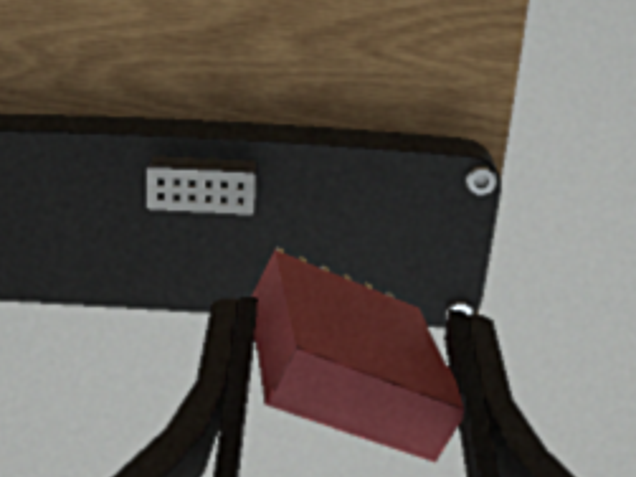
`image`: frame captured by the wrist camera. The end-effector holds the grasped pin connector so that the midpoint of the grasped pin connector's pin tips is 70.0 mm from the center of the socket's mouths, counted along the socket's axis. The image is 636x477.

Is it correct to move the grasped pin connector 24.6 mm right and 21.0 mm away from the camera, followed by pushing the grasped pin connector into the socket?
Not yet. That move goes the wrong way. Tilt the grasped pin connector's back end 7° left and 6° away from the camera, pivoting on its tip. Twist it 23° counterclockwise, as seen from its back end. Move the grasped pin connector 24.6 mm left and 21.0 mm away from the camera. Then push it straight in.
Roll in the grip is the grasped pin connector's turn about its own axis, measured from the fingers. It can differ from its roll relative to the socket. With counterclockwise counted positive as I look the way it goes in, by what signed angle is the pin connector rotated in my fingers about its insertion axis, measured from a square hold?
-22°
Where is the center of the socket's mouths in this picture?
(200, 191)
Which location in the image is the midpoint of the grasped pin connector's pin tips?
(328, 284)
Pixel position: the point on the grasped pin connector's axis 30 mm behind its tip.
(364, 393)
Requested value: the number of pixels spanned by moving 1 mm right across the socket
4.6
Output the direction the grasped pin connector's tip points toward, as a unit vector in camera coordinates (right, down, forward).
[-0.14, -0.46, 0.88]
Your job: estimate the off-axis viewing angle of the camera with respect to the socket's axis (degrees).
25°
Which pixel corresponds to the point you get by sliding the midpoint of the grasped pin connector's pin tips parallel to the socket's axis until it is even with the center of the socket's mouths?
(329, 122)
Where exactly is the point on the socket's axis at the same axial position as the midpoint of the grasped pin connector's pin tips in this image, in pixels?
(144, 374)
